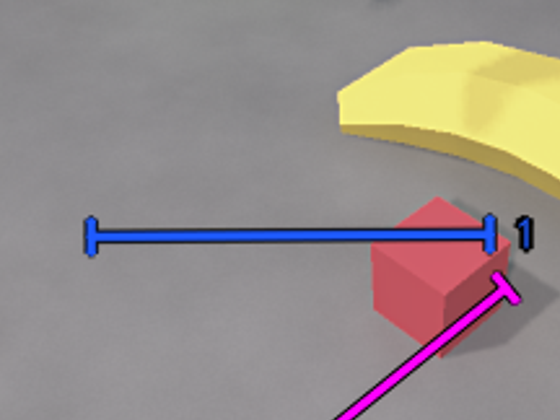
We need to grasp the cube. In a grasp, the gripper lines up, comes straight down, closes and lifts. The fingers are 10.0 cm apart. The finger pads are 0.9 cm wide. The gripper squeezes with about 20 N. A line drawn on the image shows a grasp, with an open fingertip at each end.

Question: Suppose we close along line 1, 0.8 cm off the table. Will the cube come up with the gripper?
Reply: No.
